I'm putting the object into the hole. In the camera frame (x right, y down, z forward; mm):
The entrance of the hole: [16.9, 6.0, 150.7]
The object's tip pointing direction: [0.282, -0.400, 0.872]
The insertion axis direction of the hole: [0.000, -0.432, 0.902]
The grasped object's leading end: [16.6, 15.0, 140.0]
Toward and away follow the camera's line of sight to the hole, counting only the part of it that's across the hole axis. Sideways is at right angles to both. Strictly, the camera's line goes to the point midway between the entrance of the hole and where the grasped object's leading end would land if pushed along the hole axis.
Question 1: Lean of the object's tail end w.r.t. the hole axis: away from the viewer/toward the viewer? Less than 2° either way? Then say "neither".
Toward

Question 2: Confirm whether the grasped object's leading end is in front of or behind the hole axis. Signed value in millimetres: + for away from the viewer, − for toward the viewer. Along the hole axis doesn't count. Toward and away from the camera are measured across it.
3

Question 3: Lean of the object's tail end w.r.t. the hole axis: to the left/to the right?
Left

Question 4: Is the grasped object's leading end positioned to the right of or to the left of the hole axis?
Left
